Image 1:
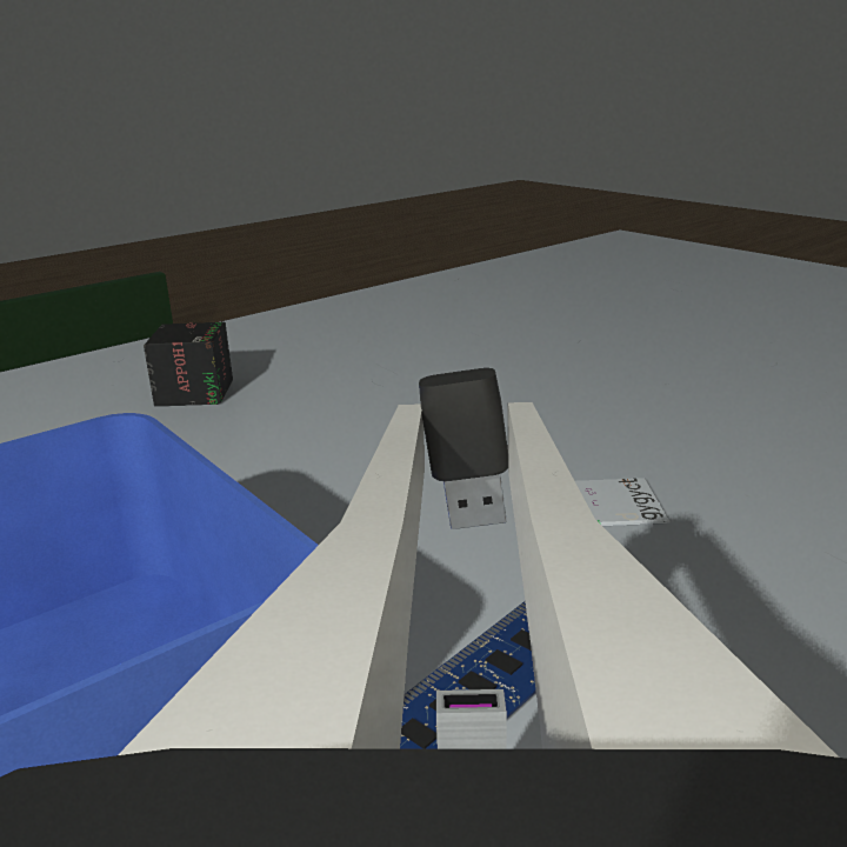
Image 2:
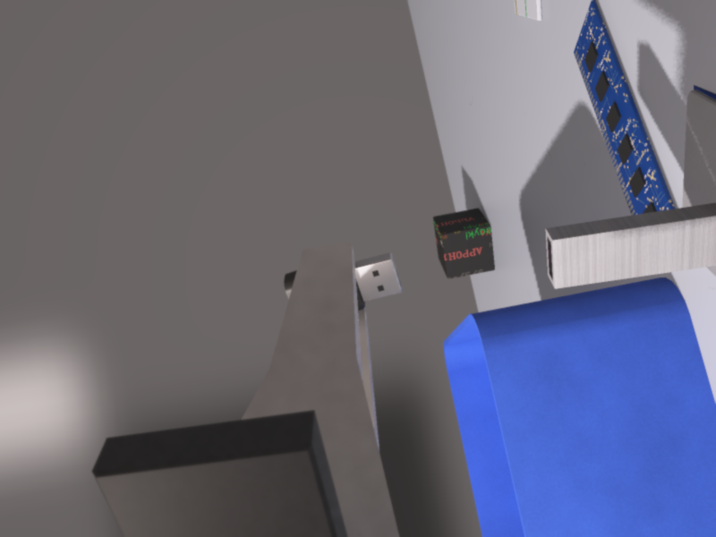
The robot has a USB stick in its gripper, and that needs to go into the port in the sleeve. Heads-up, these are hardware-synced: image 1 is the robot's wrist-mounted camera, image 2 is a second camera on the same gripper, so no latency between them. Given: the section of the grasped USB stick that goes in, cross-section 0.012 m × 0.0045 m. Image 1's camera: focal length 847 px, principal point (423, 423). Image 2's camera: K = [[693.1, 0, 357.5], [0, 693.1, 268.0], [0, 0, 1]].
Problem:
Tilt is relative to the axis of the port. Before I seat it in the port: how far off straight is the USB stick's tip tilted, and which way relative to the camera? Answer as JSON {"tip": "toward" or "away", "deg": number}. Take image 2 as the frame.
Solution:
{"tip": "toward", "deg": 4.2}
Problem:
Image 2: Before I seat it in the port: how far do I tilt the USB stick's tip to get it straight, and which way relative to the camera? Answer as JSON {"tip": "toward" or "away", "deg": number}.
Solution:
{"tip": "away", "deg": 4.2}
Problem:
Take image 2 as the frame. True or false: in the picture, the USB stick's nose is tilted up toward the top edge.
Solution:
True
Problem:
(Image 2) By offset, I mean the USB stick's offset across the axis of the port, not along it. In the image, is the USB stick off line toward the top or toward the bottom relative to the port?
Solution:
Toward the top
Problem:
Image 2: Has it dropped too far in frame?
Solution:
No
